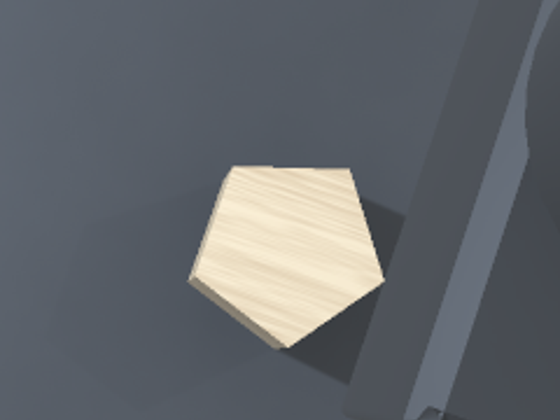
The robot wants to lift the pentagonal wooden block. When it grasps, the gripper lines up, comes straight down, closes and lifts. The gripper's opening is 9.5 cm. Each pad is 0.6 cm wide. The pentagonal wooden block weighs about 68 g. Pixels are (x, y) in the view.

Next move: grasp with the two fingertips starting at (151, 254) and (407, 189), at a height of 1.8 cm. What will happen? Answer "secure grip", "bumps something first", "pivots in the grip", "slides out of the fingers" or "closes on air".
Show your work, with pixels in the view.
Way in: clear.
The fingers overlap it by 2.3 cm from their tips.
Width at the pads: 5.5 cm
Once gripped, the pads press on it about 20° from head-on.
Weight: about 68 g
Center of mass: (282, 252), 1.1 cm horizontally from the middle of where it's gripped
The pads can hold that.
Answer: secure grip
